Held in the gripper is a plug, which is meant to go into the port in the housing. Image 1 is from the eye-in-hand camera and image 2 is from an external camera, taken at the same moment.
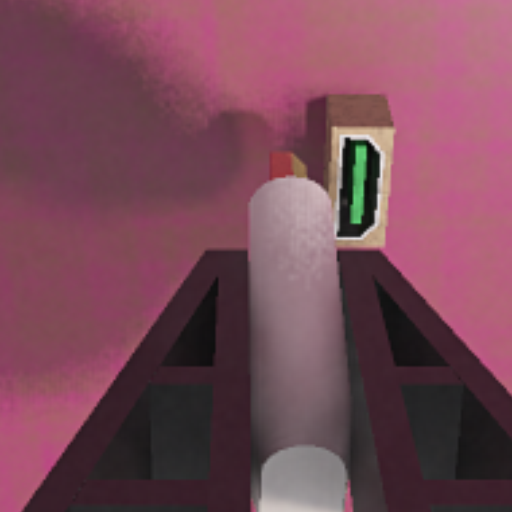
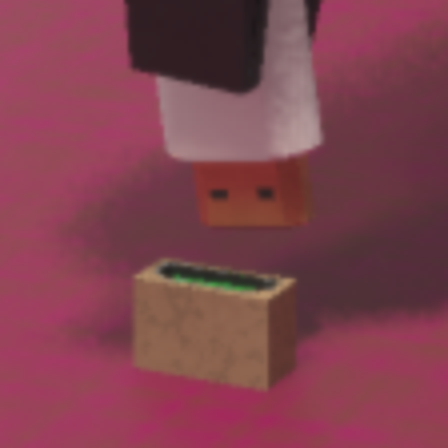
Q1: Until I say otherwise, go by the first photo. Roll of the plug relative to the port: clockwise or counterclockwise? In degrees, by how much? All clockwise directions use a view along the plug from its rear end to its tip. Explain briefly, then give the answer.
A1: Across its tip, its midline runs from (269, 197) to (304, 197)
Matched to the port, that would run from (269, 196) to (304, 197)
So it's rolled about 1° counterclockwise
Answer: 1° counterclockwise
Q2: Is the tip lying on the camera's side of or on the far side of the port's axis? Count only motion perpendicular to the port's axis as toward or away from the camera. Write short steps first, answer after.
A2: The first photo: tip at (286, 197), port at (359, 188)
The second photo: tip at (255, 223), port at (214, 278)
Let g be the gap along the axis, d the offset away from the first photo's camera, and s the offset to the right in the first photo
s ≈ -9.4 mm
In the first photo it looks -0.5 mm out along the axis: 0.45 g + 0.89 d + 0.06 s = -0.5
In the second photo it looks 6.6 mm out along the axis: 0.94 g + 0.1 d - 0.31 s = 6.6
Solving: g = 4.1 mm, d = -2.0 mm
Answer: camera's side
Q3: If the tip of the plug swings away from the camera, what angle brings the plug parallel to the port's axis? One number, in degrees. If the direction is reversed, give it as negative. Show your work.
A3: If it were straight, the plug would be seen about 27° from end-on
It's seen about 35° from end-on
Its rear end leans 35 - 27 = 8° away from the camera, so its tip points towards the camera
Answer: 8
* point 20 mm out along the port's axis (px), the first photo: (372, 265)
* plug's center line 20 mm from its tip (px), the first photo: (292, 298)
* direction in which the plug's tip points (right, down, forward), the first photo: [0.00, -0.63, 0.78]
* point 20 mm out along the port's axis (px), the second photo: (214, 113)
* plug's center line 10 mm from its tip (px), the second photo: (243, 142)
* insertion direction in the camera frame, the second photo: [-0.05, 0.92, 0.38]
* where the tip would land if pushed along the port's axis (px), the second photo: (254, 256)
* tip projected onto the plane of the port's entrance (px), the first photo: (286, 182)
